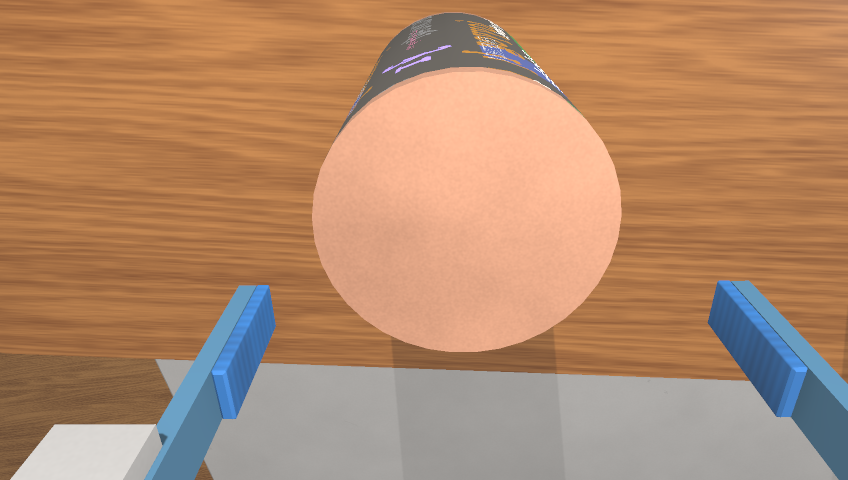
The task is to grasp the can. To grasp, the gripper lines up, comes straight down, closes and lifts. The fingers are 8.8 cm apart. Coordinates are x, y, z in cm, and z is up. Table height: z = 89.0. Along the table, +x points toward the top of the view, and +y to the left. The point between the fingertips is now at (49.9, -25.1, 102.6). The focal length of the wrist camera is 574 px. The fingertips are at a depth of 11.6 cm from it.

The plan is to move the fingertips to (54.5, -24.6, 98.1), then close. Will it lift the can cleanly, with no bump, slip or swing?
No

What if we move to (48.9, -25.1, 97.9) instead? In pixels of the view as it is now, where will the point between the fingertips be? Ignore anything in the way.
(474, 243)
